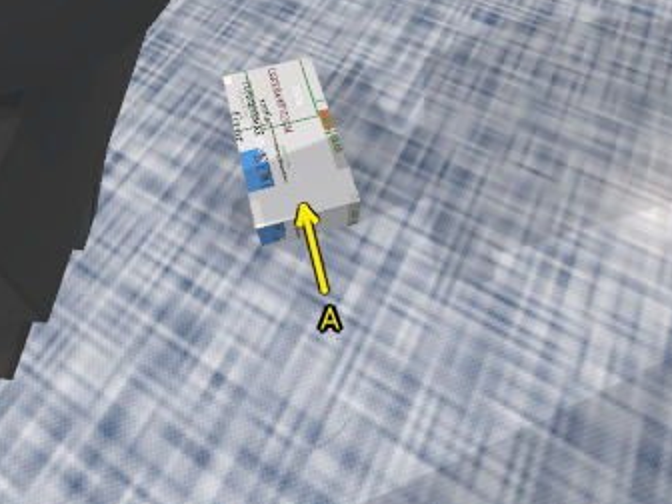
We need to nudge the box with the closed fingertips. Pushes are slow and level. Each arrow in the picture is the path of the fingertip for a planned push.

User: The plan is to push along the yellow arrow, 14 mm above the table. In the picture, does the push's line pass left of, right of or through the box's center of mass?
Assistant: Through it

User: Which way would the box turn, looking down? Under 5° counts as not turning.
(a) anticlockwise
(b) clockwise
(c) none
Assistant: c
